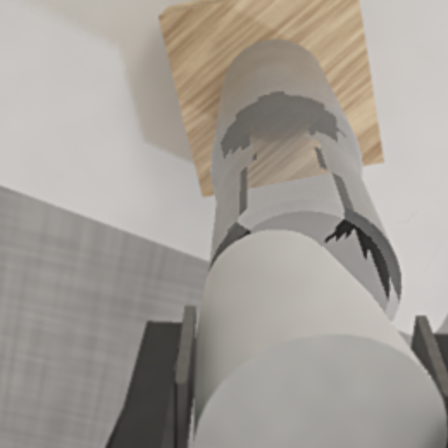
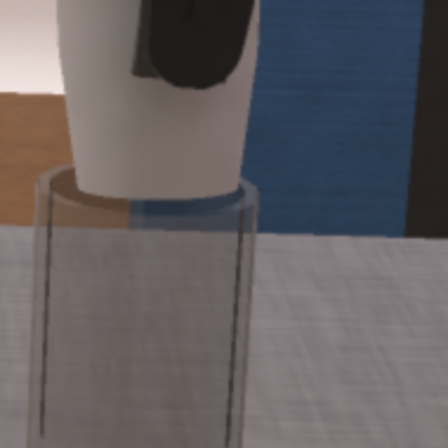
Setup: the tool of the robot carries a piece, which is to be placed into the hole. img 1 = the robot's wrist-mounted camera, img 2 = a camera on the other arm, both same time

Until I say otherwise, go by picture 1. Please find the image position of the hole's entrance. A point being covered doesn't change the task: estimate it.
(303, 290)

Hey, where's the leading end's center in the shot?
(272, 293)

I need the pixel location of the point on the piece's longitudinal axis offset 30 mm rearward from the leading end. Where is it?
(308, 403)

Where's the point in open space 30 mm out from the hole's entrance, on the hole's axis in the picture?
(320, 401)

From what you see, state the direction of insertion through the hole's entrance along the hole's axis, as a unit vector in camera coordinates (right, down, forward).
[0.04, -0.34, 0.94]

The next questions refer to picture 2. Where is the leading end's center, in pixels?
(157, 186)

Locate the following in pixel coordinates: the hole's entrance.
(147, 186)

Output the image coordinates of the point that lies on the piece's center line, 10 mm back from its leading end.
(157, 117)

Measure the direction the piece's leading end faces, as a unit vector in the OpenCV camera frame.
[0.01, 0.99, 0.12]

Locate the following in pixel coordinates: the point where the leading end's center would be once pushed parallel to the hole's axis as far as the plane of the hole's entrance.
(157, 196)

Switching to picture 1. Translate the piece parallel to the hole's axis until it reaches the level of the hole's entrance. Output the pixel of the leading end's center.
(272, 289)

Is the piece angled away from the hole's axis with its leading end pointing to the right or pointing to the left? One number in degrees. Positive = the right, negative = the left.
-7

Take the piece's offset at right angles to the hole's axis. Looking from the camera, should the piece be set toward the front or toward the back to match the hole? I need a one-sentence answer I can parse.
It should be set toward the back.
